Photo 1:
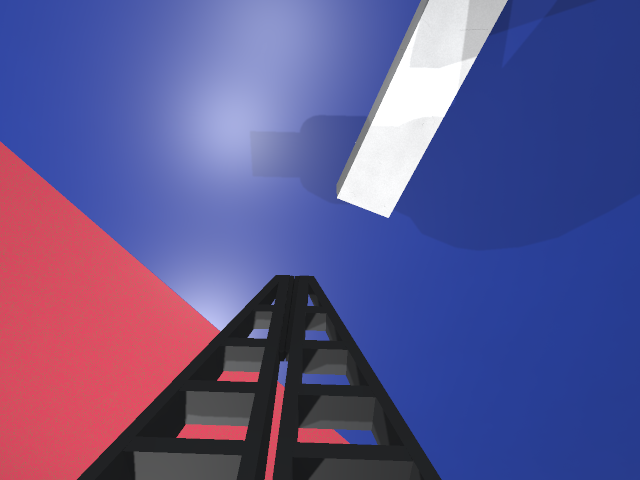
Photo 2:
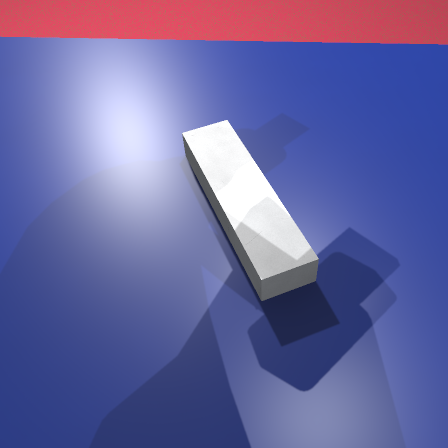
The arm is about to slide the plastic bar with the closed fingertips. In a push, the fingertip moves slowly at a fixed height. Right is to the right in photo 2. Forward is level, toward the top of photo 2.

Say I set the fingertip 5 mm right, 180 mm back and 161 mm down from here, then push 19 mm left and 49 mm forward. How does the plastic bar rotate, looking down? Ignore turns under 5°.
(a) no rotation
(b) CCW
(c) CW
a
